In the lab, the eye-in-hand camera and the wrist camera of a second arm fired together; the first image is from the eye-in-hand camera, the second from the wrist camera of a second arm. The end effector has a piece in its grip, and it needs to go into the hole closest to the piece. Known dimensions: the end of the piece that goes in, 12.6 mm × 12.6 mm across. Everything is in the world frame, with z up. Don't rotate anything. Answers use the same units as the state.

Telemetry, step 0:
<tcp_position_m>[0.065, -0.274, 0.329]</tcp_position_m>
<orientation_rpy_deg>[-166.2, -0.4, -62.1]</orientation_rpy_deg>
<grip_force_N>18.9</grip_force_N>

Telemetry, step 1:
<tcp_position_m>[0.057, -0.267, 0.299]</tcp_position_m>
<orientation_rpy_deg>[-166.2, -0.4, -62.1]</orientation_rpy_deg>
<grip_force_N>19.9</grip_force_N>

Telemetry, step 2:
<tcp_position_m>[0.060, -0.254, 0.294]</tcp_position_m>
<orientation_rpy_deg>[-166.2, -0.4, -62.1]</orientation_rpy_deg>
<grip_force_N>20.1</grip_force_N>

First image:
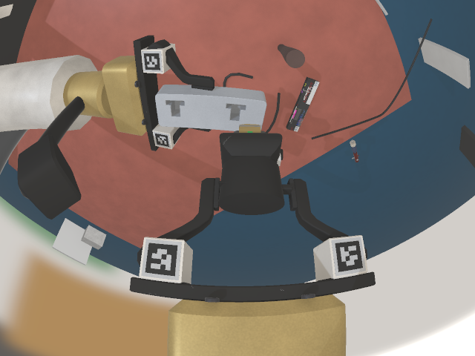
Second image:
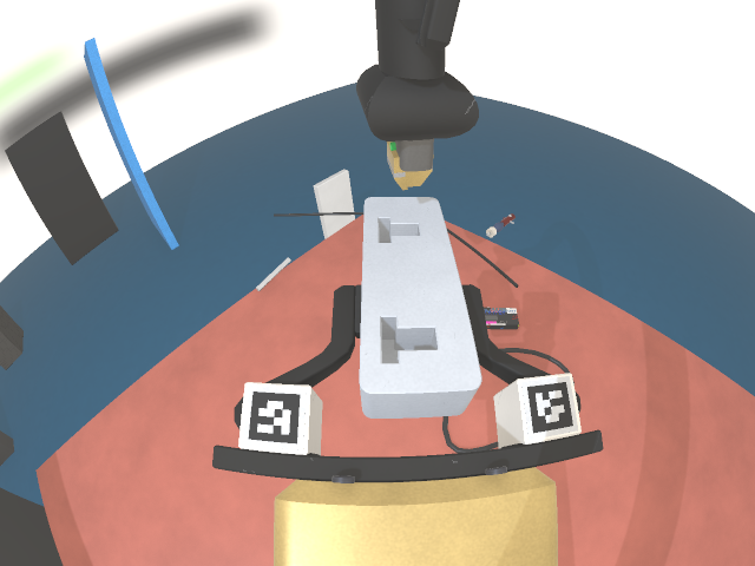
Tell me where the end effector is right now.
[0.060, -0.254, 0.294]
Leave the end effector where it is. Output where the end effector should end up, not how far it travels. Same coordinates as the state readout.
[0.060, -0.254, 0.294]
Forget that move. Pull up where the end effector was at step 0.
[0.065, -0.274, 0.329]
